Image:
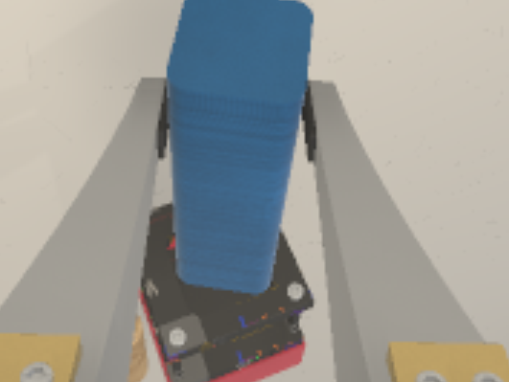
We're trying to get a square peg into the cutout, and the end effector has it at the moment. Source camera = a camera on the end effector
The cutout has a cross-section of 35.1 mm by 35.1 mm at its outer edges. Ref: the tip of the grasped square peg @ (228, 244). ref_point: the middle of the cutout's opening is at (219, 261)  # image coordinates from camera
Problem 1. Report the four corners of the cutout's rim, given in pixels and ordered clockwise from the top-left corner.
(161, 236), (245, 206), (280, 286), (191, 320)

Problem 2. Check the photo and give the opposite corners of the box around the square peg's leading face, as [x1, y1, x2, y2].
[173, 197, 279, 296]

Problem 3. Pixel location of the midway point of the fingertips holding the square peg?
(237, 89)

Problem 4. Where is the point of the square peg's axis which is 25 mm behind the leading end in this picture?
(230, 213)

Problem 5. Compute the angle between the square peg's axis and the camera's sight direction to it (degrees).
25

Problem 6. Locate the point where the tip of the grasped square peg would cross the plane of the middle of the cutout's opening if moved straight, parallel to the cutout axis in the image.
(228, 254)

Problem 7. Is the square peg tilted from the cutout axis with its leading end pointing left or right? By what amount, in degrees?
1° left

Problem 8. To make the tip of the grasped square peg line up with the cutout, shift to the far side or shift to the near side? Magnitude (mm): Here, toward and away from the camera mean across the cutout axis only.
3 mm to the near side

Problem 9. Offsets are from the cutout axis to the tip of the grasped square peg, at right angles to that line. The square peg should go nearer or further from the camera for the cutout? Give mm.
Nearer, 3 mm.

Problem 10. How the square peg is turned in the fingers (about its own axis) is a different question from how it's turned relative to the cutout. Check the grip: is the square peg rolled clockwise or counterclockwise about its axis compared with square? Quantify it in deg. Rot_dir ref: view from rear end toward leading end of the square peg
7° clockwise

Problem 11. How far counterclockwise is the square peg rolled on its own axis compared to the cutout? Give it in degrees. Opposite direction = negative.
-30

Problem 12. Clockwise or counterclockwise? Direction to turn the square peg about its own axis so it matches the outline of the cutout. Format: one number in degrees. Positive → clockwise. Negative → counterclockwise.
-30

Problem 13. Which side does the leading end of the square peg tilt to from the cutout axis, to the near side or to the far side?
Near side

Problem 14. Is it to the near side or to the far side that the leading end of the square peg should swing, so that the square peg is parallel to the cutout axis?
Far side
